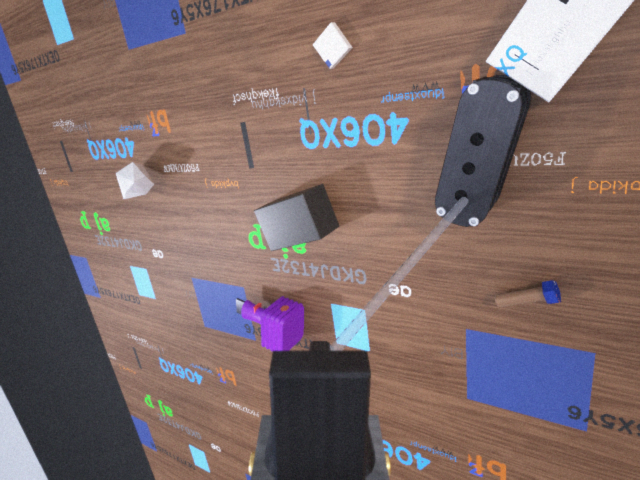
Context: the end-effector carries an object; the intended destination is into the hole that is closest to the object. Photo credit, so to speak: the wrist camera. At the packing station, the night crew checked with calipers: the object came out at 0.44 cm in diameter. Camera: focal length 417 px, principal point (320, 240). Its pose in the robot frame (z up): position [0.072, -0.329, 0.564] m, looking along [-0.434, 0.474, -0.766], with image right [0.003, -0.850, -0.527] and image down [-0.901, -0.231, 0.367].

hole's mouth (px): (461, 195)
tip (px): (464, 200)
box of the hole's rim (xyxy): [454, 189, 467, 201]
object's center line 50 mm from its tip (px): (422, 248)
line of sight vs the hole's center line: 22 deg
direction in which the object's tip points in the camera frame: [0.60, -0.51, 0.62]
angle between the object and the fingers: 41 deg
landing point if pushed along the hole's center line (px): (464, 200)
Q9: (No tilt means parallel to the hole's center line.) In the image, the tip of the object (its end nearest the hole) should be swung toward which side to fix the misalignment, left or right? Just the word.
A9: left
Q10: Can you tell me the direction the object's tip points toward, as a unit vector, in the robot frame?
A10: [0.19, -0.10, -0.98]
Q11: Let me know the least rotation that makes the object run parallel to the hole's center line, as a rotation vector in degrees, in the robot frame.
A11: [6, 11, 0]
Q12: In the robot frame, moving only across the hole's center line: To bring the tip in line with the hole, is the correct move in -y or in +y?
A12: +y
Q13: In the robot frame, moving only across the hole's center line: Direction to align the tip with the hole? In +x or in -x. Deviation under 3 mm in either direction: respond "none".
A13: none
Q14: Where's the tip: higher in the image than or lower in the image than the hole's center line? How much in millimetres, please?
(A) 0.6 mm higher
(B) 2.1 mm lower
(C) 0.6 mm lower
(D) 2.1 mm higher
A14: B
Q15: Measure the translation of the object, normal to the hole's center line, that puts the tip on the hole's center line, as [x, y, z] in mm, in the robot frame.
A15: [2.1, 2.3, 0.0]
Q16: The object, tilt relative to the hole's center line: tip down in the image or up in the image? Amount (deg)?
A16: up, 11 deg
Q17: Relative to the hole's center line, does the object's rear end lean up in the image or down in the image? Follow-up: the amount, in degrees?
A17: down, 11 deg
